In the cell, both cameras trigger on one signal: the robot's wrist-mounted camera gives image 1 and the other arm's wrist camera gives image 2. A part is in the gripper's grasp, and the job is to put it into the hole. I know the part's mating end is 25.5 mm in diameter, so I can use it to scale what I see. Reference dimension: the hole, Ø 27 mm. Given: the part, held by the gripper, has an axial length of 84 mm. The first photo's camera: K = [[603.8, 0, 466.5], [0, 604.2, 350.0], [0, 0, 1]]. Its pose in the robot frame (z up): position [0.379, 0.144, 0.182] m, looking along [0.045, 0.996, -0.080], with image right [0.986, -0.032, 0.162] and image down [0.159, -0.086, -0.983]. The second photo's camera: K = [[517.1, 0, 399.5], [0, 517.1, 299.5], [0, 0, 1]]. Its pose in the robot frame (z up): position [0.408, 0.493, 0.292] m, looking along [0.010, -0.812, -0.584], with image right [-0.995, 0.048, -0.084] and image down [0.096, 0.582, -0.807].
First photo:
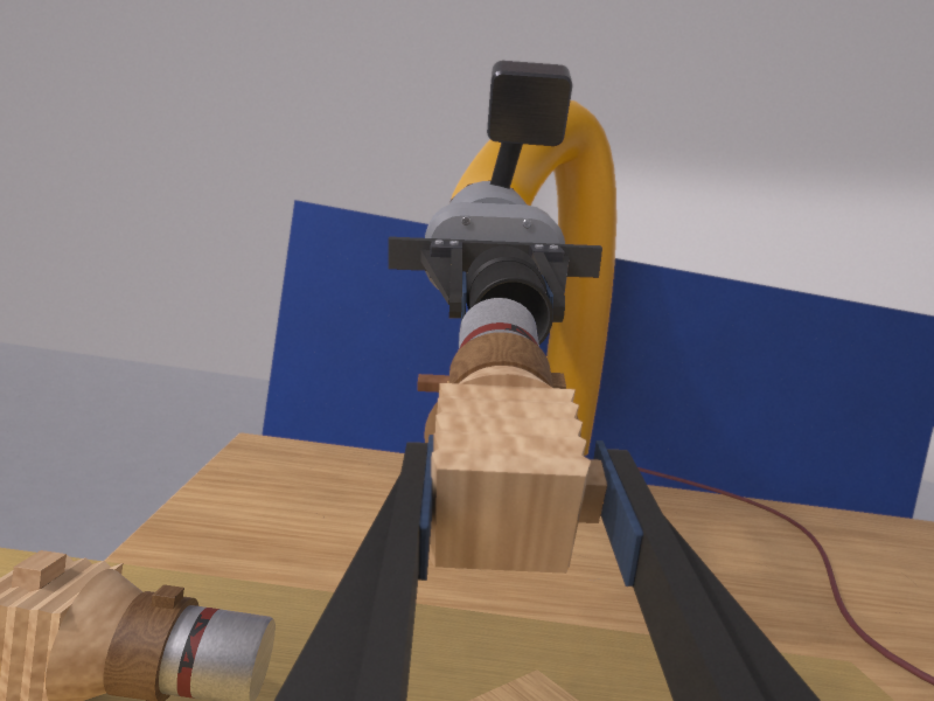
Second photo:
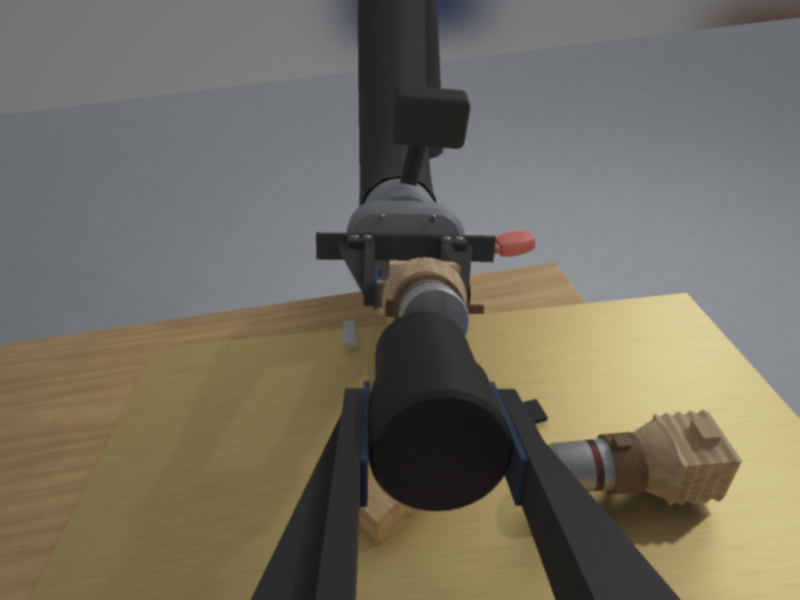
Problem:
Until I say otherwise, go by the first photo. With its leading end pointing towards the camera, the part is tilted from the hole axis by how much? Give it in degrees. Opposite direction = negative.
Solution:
11
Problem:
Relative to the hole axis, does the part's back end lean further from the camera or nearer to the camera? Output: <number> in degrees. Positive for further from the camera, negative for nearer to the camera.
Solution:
11
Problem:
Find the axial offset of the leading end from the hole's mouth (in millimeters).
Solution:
21.9
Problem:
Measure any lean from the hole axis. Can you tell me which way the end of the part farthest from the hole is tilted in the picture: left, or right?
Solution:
Left
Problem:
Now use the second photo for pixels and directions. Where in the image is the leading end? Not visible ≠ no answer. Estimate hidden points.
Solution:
[435, 322]
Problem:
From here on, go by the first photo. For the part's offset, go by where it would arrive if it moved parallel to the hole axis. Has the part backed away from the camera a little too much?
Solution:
No
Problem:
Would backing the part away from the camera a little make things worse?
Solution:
No
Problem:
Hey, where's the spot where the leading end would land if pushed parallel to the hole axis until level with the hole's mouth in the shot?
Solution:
[494, 311]
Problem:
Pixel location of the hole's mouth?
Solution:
[512, 318]
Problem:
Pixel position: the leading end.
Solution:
[498, 330]
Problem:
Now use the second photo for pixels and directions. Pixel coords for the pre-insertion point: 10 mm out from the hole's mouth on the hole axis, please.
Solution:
[419, 341]
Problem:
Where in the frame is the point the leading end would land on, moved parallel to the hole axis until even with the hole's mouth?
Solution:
[442, 348]
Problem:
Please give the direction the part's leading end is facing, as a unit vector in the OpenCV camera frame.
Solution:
[0.03, 0.15, -0.99]
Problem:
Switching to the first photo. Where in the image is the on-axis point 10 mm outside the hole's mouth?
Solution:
[514, 326]
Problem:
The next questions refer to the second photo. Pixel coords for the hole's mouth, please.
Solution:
[422, 354]
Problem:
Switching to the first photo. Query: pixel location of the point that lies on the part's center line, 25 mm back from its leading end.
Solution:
[499, 372]
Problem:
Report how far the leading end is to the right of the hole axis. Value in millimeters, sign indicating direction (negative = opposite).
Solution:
-5.7
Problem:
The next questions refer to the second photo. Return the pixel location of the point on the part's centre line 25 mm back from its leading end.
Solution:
[429, 311]
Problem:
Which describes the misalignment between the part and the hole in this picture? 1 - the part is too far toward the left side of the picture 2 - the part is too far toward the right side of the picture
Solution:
2
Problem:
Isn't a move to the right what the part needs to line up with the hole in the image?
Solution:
No
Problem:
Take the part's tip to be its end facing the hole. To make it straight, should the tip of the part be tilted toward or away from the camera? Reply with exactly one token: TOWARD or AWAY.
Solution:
AWAY
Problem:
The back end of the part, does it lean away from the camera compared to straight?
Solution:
Yes
